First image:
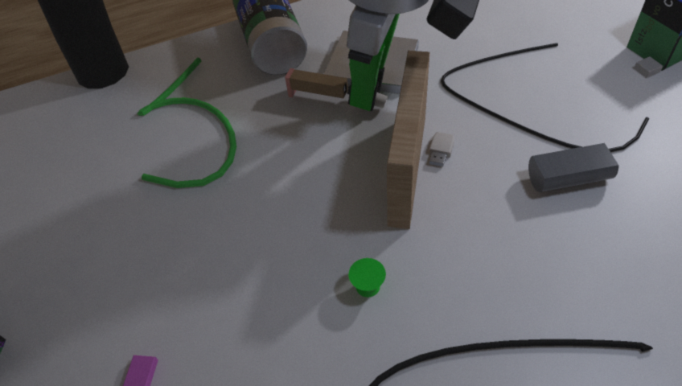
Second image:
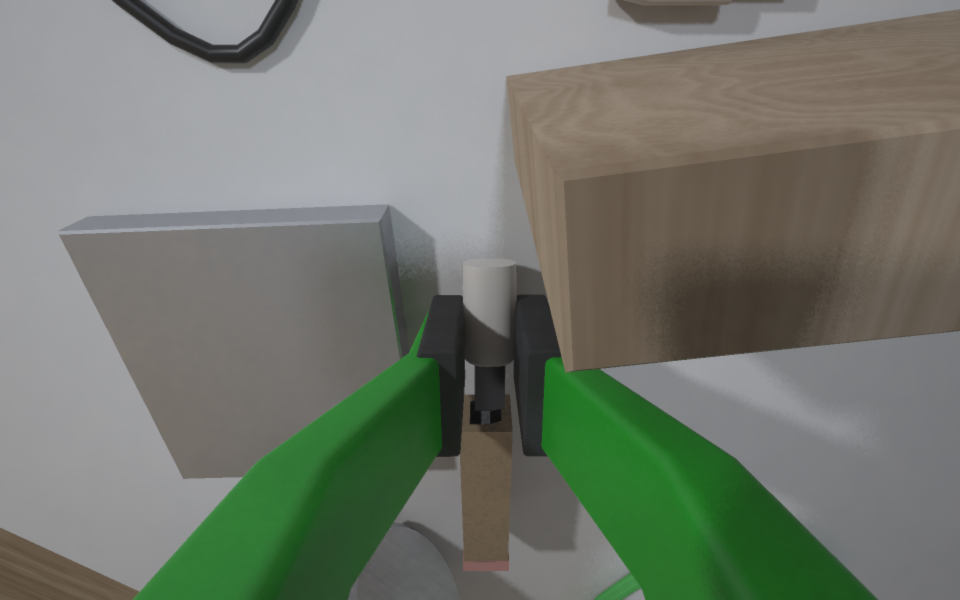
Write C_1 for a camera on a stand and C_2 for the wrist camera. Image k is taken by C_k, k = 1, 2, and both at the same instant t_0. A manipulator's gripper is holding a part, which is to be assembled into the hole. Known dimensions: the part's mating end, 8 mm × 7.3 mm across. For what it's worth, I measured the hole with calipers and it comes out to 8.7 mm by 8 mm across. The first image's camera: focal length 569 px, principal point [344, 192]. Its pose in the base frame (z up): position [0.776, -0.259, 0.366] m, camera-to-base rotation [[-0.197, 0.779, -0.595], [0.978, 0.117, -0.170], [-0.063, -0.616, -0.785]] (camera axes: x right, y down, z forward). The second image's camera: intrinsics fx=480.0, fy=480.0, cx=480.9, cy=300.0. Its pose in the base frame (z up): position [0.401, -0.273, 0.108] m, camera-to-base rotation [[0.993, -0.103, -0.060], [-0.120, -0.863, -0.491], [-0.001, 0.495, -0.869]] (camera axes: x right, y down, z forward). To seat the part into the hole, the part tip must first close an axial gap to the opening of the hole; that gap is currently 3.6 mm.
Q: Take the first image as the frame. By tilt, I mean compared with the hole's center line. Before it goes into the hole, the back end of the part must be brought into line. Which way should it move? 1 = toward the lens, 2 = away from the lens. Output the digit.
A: 1
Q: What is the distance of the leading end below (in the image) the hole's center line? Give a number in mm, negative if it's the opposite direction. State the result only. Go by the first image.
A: 0
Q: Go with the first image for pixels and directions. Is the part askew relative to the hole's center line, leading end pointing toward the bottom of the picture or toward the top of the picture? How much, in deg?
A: 10° up
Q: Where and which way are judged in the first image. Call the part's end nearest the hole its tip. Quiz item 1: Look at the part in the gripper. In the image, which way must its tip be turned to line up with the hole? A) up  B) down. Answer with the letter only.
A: B
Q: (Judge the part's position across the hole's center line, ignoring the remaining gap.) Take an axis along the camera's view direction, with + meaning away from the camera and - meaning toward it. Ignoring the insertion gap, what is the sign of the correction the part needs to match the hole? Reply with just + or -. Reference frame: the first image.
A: +
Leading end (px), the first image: [348, 89]
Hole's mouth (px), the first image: [345, 88]
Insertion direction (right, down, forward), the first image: [-0.95, -0.21, 0.24]
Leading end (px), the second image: [489, 403]
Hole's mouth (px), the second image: [485, 412]
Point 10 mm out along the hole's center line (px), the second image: [485, 381]
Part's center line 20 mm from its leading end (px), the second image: [489, 326]
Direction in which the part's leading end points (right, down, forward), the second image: [0.01, 0.96, 0.27]
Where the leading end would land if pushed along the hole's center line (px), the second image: [489, 414]
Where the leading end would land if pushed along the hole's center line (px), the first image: [345, 88]
